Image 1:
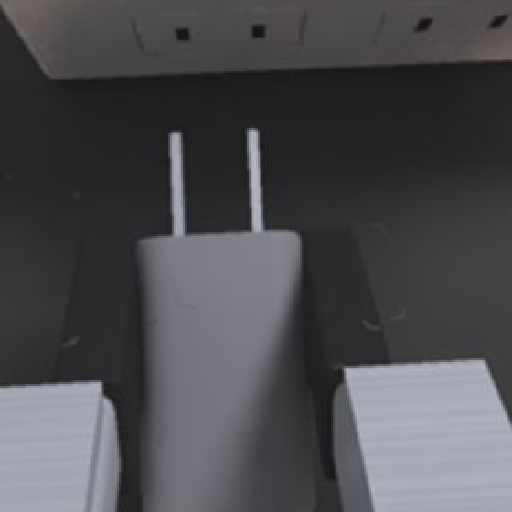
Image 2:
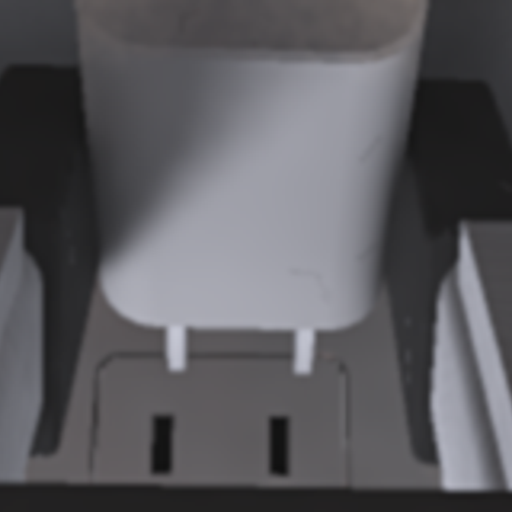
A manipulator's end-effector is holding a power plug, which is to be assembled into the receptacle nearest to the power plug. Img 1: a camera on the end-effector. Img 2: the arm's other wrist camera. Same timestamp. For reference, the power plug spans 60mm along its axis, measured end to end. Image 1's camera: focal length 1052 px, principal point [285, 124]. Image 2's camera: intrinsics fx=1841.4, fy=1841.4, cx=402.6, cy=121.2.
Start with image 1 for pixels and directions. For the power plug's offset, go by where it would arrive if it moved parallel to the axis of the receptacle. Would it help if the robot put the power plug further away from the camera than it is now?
No

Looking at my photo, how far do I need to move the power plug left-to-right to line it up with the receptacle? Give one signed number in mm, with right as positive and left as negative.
+2 mm

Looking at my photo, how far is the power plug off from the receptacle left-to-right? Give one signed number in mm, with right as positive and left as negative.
-2 mm

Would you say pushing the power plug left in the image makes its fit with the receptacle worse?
Yes
